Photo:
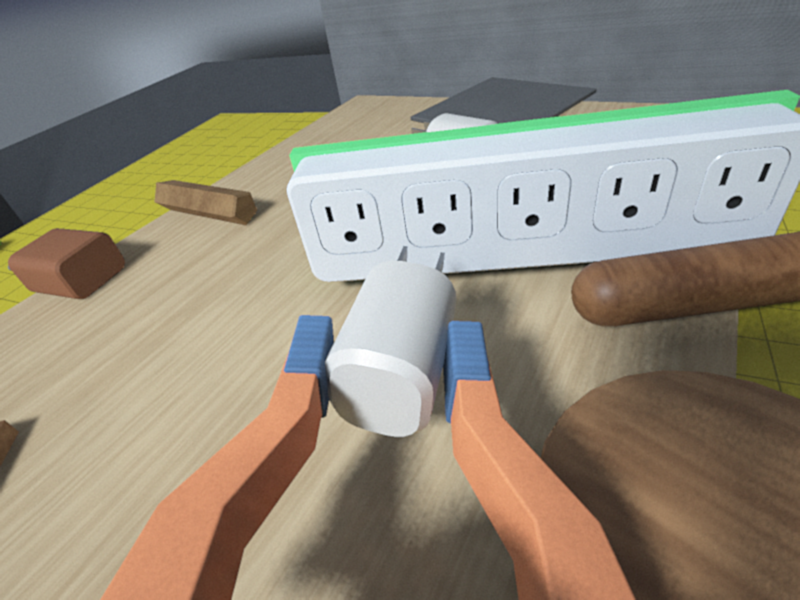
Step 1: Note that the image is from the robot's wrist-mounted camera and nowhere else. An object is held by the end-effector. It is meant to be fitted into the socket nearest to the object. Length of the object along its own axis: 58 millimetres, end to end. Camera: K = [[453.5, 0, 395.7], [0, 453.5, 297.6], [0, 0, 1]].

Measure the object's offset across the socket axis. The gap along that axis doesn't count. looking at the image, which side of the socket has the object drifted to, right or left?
left
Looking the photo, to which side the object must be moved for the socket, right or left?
Right
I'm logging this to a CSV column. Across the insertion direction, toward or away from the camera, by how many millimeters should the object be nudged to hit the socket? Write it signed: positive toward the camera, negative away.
3.1
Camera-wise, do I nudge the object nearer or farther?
nearer
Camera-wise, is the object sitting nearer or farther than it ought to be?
farther
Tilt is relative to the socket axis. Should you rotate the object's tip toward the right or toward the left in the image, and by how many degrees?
Toward the left, 12°
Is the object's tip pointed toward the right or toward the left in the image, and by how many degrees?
Toward the right, 12°
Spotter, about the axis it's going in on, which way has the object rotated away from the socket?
Clockwise
